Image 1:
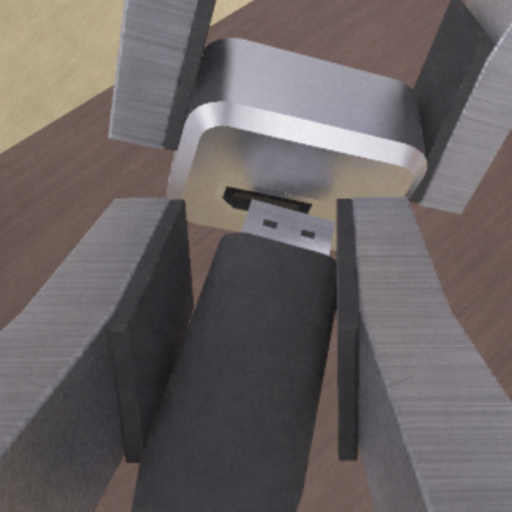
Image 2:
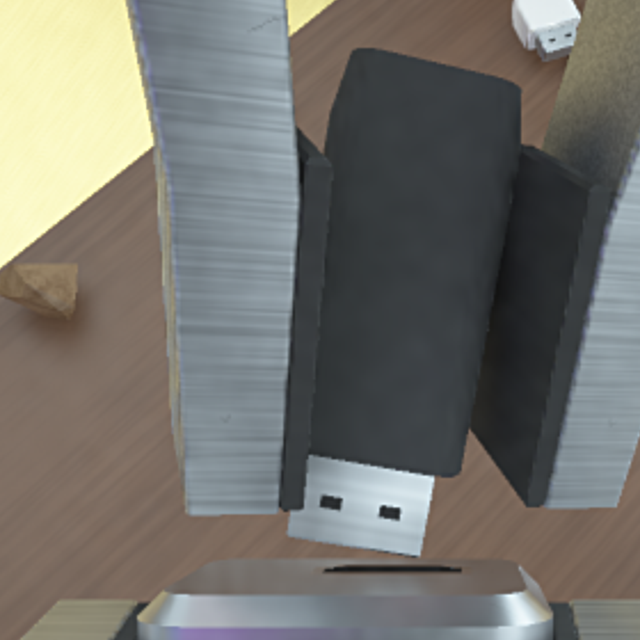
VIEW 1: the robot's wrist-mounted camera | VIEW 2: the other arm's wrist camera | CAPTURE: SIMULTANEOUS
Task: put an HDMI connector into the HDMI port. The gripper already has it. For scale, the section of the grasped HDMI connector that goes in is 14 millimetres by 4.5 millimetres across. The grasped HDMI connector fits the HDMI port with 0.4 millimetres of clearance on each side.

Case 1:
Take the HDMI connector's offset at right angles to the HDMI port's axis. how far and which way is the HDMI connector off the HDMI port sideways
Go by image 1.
4 mm right
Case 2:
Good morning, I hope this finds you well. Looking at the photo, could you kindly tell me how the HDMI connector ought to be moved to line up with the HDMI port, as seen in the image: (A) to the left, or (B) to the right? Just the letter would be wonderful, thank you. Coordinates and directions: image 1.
A
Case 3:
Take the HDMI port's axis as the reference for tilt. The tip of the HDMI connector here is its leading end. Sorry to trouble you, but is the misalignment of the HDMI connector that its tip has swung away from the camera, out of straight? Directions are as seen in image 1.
Yes
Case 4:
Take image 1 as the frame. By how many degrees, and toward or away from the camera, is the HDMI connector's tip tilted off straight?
3.6 degrees, away from the camera.
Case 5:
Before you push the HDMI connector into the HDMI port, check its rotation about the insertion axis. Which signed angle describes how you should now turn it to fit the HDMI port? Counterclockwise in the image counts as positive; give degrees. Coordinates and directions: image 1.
-6.7°
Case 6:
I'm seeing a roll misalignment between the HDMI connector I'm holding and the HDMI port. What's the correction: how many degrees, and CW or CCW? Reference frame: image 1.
6.7° CW
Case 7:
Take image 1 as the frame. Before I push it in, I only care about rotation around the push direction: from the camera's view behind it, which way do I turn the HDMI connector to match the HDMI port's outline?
Clockwise
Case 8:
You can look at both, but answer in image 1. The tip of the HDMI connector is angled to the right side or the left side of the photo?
It is angled to the right side.
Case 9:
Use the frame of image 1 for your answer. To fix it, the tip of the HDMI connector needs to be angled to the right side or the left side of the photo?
It needs to be angled to the left side.
